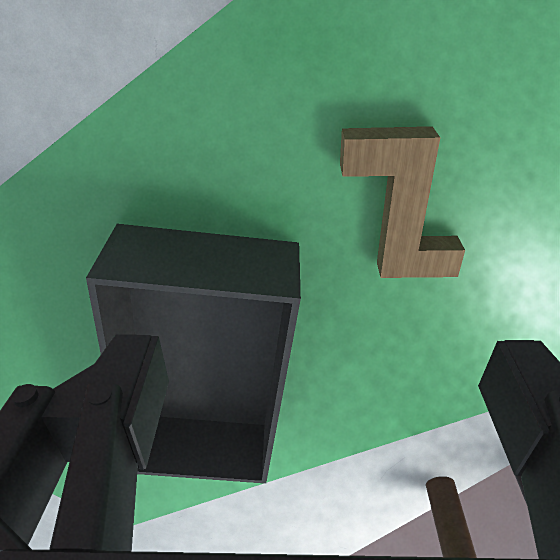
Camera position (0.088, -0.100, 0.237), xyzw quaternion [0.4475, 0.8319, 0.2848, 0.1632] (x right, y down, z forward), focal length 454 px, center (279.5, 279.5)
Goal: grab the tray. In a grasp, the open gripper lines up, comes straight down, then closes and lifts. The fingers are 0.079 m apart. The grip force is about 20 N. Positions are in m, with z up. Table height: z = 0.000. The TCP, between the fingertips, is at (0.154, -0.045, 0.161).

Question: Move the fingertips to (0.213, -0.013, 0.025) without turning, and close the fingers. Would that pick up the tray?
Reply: No
